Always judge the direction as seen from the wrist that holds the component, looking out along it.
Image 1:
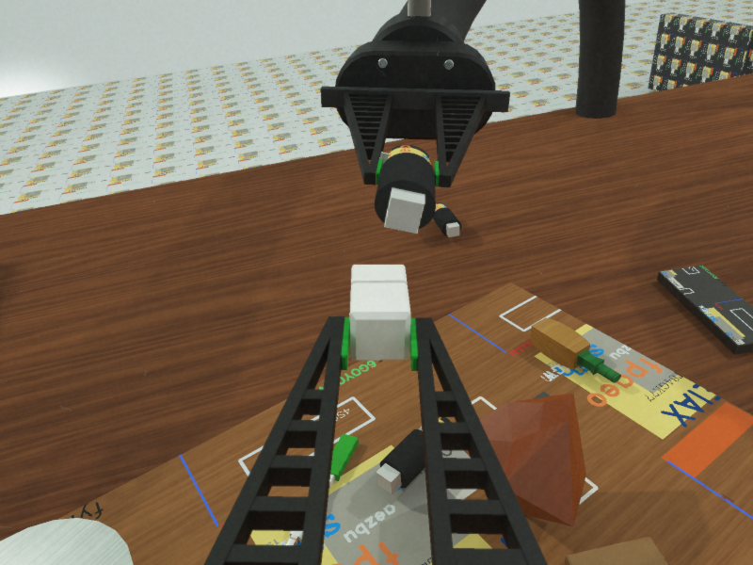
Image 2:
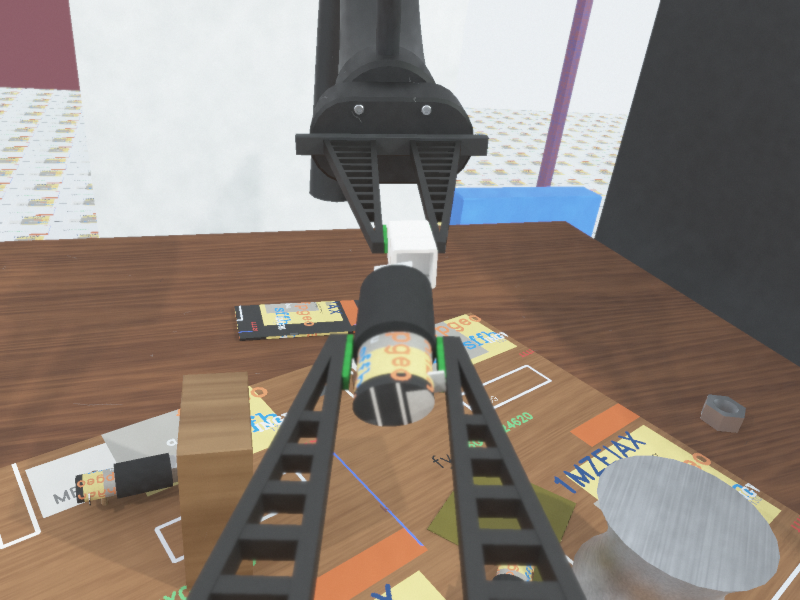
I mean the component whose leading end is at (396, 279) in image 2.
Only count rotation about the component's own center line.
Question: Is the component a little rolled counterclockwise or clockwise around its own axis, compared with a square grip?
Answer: counterclockwise
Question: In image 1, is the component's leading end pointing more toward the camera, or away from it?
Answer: toward
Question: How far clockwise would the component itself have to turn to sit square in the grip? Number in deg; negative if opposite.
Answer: 10
